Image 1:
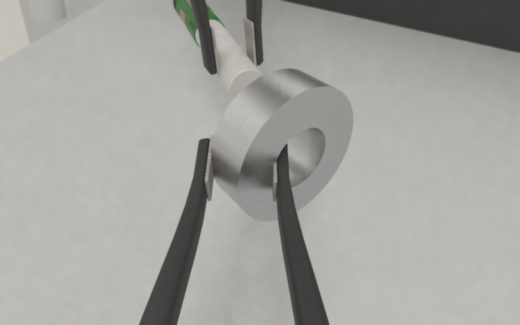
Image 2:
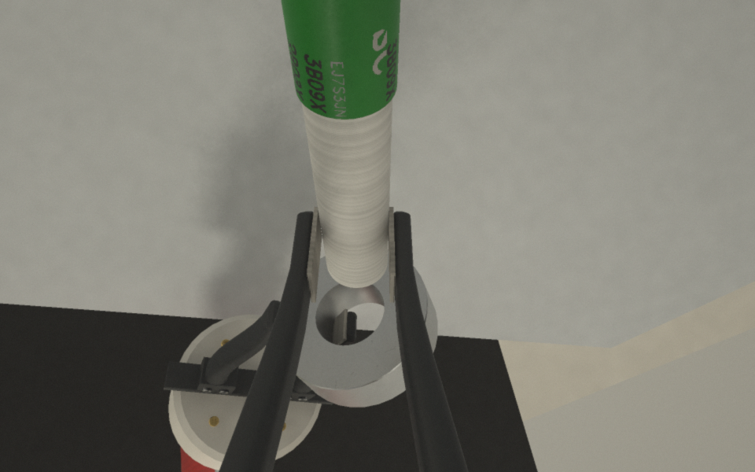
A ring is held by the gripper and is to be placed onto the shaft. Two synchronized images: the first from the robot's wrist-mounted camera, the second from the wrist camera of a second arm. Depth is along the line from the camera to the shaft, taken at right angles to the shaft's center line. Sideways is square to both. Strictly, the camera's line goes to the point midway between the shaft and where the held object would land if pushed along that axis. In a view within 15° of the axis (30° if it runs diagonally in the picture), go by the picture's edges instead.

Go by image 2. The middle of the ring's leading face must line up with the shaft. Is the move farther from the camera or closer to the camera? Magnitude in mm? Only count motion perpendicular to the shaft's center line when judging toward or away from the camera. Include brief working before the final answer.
Image 2: leading end at (349, 311), shaft at (357, 260)
Image 1: leading end at (270, 136), shaft at (248, 88)
Let g be the gap along the axis, d the offset away from image 2's camera, and s the offset to the right in image 2
s ≈ -3.6 mm
In image 2 it looks 16.6 mm out along the axis: 0.52 g - 0.85 d - 0.02 s = 16.6
In image 1 it looks 19.4 mm out along the axis: 0.58 g + 0.68 d + 0.45 s = 19.4
Solving: g = 34.4 mm, d = 1.6 mm
Answer: 1.6 mm closer
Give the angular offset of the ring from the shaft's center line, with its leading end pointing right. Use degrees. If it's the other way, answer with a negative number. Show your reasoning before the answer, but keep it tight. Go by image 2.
Leading end at (349, 311)
10 mm back along its center line: (358, 324)
If it were straight, that would be at (350, 324)
The difference has a component of 8.0 px right
At about 2.87 px/mm, that's 8.0 / 2.87 = 2.8 mm
Its back end leans asin(2.8 / 10) = 16° that way, so its leading end points left
Answer: -16
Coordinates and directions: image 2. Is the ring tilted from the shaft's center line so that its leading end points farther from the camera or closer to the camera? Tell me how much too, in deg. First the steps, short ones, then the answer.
Leading end at (349, 311)
10 mm back along its center line: (358, 324)
If it were straight, that would be at (350, 324)
The difference has a component of 1.6 px closer to the camera
At about 2.64 px/mm, that's 1.6 / 2.64 = 0.6 mm
Its back end leans asin(0.6 / 10) = 3° that way, so its leading end points farther from the camera
Answer: 3° farther
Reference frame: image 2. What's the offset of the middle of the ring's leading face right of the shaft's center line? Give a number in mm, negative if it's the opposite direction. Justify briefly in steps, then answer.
Leading end at (349, 311), shaft at (357, 260)
Gap along the axis ≈ 34.4 mm
Pushed straight on, it lands at (344, 257)
Its miss has a component of 12.7 px left
Scale that way ≈ 3.58 px/mm
Offset = 12.7 / 3.58 = 3.5 mm
Answer: -3.5
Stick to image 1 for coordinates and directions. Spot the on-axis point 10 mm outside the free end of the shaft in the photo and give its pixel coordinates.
(256, 99)
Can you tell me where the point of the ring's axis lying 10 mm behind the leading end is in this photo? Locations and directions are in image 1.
(287, 149)
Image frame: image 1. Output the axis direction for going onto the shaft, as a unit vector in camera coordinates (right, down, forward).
[-0.36, -0.62, 0.70]
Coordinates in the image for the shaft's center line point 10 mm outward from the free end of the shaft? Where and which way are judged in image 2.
(358, 278)
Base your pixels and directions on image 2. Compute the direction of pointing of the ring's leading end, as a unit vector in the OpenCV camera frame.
[-0.28, -0.56, -0.78]
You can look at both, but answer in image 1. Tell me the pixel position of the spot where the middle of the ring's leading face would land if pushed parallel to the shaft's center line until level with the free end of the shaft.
(240, 92)
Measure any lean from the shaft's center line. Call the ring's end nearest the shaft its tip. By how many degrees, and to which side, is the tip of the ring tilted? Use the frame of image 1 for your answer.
16° to the left
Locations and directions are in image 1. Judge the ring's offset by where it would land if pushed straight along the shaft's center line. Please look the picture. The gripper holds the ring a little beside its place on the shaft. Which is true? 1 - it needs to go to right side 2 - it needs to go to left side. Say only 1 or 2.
1
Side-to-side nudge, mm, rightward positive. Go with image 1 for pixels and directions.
3.8 mm
